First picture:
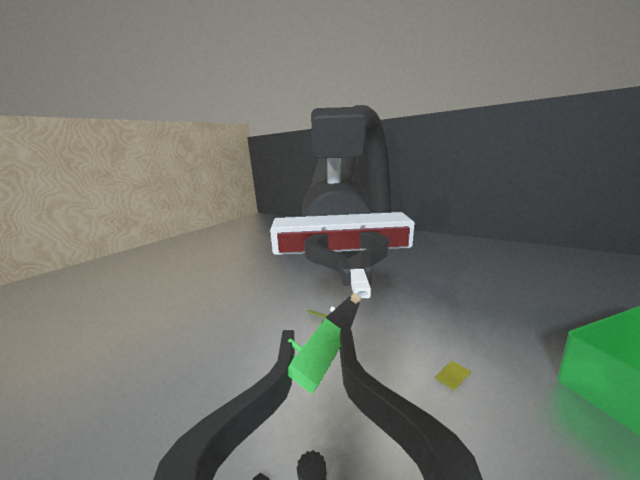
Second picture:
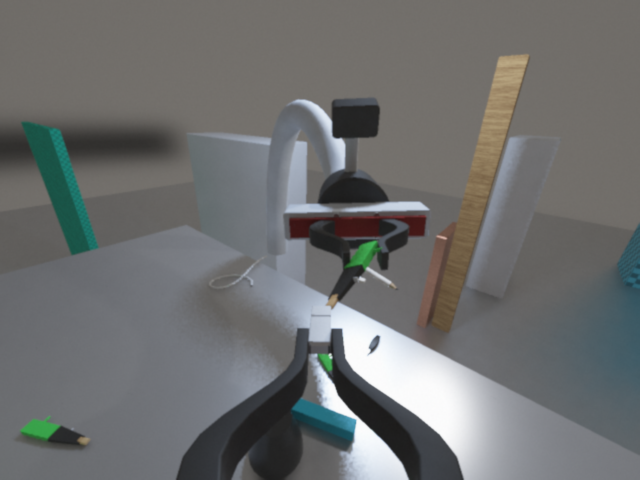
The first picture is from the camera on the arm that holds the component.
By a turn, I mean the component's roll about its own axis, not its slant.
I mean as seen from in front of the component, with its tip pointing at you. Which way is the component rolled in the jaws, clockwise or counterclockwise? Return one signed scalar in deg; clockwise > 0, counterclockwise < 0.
-27
